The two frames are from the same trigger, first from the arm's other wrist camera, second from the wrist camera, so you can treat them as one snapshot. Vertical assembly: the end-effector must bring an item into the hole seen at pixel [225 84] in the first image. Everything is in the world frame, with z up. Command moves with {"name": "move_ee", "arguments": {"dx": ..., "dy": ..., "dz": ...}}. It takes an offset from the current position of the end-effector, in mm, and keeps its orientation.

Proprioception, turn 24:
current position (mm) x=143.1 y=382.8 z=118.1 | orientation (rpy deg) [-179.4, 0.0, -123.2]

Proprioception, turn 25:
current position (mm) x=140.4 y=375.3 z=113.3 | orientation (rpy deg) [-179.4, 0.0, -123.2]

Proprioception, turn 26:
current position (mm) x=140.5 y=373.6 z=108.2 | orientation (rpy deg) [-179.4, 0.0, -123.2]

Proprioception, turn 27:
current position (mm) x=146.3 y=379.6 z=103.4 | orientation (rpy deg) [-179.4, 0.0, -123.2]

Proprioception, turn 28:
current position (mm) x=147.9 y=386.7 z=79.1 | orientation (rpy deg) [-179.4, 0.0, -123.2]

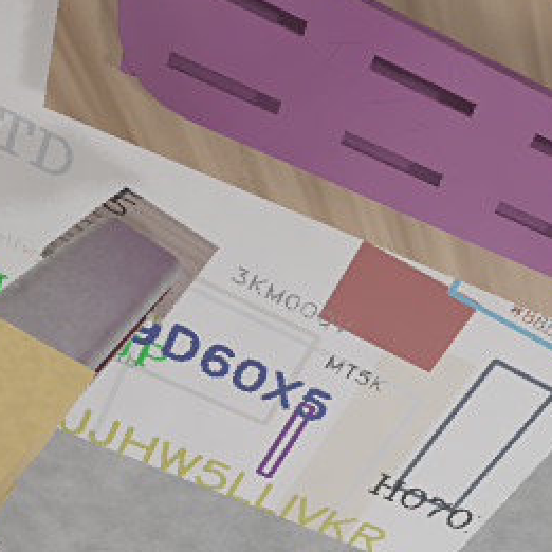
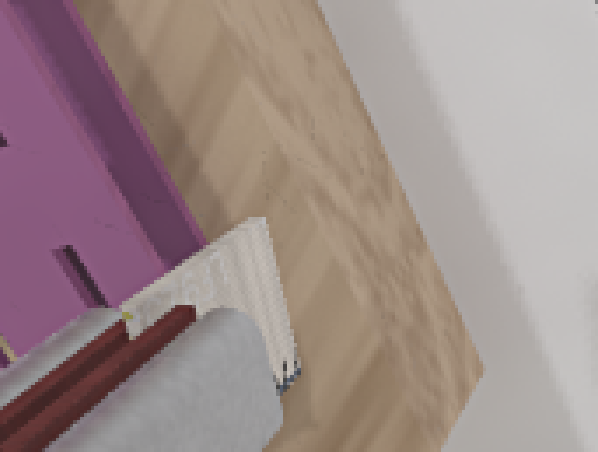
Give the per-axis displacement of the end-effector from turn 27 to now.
x=1.6 y=7.1 z=-24.3
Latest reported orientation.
[-179.4, 0.0, -123.2]
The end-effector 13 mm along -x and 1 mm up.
{"name": "move_ee", "arguments": {"dx": -13.0, "dy": 0.0, "dz": 1.0}}
